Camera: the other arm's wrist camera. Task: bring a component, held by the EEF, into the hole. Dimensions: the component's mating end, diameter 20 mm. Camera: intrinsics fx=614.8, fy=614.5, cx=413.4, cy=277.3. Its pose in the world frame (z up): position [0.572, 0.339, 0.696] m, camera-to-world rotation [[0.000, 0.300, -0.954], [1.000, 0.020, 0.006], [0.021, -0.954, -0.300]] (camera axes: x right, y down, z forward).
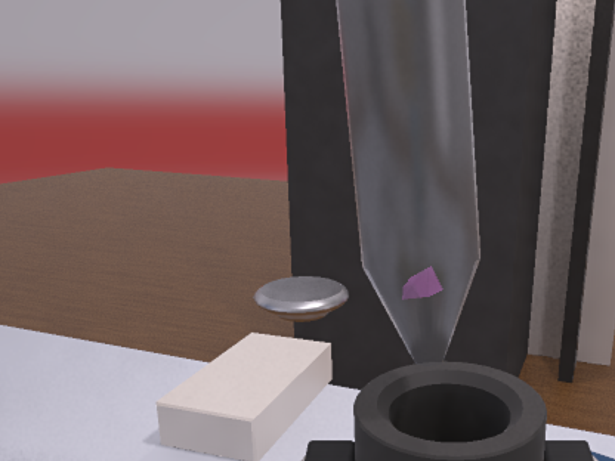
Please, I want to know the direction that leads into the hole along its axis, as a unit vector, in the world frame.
[0.00, 0.02, -1.00]

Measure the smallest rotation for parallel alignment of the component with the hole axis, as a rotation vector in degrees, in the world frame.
[-5, 6, 0]

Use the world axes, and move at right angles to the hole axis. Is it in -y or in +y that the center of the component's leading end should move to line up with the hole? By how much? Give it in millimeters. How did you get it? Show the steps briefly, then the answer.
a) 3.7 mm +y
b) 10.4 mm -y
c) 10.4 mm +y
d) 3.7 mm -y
Move right ≈ 3.7 mm, along [0.05, 1.00, 0.02]
Move away from the camera ≈ -0.7 mm, along [-1.00, 0.05, 0.00]
y: 3.7 × 1.0 + -0.7 × 0.05 = 3.7 mm
So: a

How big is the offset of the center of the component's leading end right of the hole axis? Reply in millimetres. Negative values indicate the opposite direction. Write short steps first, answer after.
Tip at (429, 361), hole at (449, 402)
Gap along the axis ≈ 7.6 mm
Pushed straight in, it lands at (428, 399)
Its miss has a component of 20.6 px left
Scale that way ≈ 5.62 px/mm
Offset = 20.6 / 5.62 = 3.7 mm
So: -3.7

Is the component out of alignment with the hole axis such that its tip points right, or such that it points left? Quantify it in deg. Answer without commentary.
right, 5 degrees

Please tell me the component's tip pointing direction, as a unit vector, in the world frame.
[0.10, 0.10, -0.99]

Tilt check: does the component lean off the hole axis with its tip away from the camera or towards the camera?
towards

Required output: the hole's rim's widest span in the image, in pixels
123 px

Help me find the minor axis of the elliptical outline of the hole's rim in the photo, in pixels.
61 px

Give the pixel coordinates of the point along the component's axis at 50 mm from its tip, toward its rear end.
(405, 62)

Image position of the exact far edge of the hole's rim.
(448, 374)

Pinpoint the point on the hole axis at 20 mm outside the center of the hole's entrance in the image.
(451, 295)

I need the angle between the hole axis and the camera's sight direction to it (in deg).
61 degrees

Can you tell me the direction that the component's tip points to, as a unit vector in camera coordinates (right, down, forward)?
[0.08, 0.98, 0.20]

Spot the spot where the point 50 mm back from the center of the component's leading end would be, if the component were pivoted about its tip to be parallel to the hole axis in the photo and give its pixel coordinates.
(431, 58)

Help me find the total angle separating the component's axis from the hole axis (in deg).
8 degrees
